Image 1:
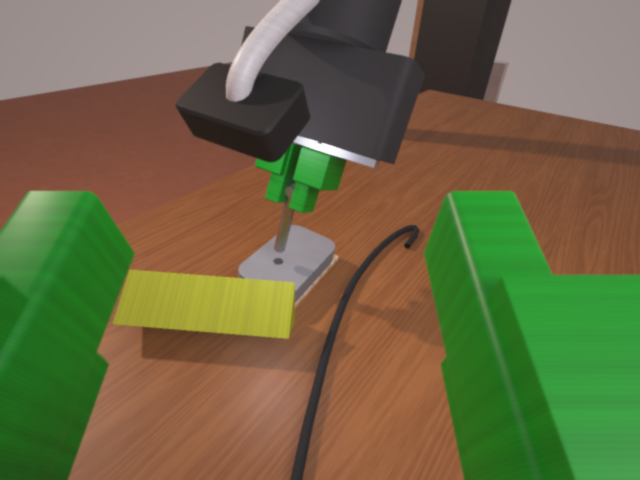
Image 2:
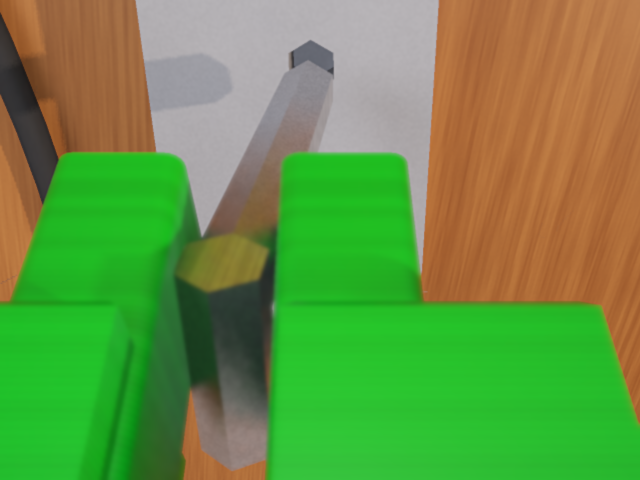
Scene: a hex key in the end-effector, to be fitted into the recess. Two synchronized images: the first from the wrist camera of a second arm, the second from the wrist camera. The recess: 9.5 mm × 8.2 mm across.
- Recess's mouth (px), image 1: [278, 261]
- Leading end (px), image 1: [279, 249]
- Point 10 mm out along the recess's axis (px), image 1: [278, 252]
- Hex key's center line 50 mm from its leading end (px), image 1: [291, 198]
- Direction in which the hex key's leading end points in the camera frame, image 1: [-0.25, 0.80, 0.55]
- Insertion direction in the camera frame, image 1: [-0.12, 0.78, 0.61]
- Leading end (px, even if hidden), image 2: [309, 86]
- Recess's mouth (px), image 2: [311, 66]
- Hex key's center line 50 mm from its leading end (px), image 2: [240, 260]
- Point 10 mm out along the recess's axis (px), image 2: [307, 79]
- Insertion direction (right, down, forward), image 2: [0.05, -0.46, 0.89]
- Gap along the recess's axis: 12 mm
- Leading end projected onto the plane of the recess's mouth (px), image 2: [313, 69]
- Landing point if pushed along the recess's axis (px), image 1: [278, 260]
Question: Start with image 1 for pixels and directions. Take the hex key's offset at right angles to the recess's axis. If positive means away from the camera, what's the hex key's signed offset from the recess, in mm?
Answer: +1 mm
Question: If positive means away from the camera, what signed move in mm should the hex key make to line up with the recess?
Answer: -1 mm
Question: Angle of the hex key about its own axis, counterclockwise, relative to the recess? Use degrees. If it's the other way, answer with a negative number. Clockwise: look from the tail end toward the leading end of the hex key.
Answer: -1
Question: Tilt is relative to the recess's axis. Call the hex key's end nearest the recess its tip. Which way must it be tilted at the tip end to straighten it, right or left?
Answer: right
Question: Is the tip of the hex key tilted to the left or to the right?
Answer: The tip is tilted to the left.
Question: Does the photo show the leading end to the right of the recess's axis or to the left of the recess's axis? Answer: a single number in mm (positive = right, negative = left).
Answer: 0
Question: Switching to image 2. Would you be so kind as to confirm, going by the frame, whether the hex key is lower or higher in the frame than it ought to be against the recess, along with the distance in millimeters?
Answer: Lower, 1 mm
